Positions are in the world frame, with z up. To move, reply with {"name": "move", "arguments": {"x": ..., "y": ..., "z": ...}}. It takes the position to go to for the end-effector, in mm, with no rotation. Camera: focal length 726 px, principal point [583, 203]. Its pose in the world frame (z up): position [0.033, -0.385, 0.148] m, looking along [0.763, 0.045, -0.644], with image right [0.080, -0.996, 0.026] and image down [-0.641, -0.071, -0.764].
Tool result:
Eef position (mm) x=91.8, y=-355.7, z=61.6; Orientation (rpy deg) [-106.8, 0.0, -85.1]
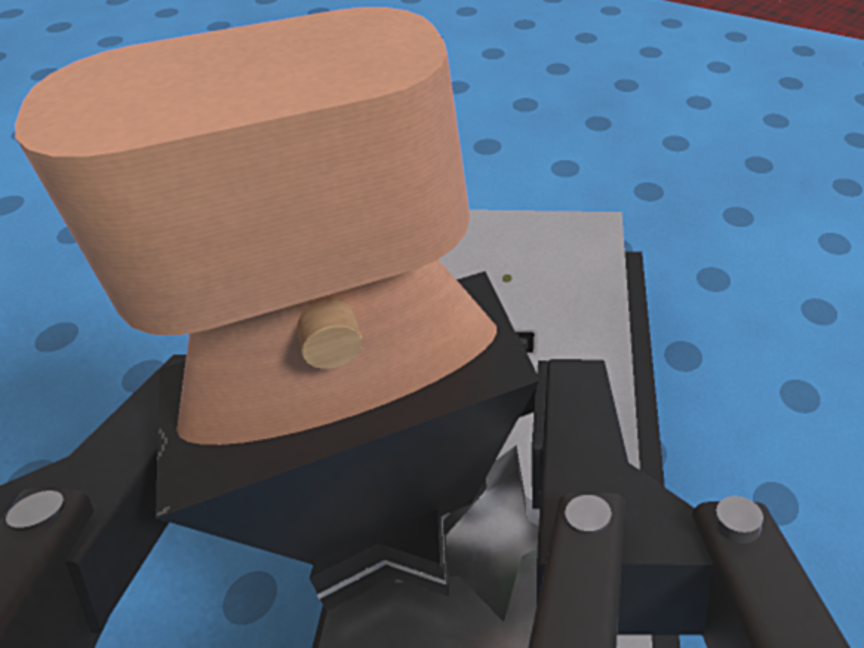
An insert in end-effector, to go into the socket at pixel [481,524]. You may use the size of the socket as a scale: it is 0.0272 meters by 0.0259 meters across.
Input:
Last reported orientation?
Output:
[-106.8, 0.0, -85.1]
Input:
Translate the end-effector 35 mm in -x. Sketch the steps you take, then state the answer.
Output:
Now at x=91.8, y=-355.7, z=61.6
Move by x=-35.0, y=0.0, z=0.0
x: 91.8 - 35.0 = 56.8
y: -355.7 + 0.0 = -355.7
z: 61.6 + 0.0 = 61.6
=> {"name": "move", "arguments": {"x": 56.8, "y": -355.7, "z": 61.6}}
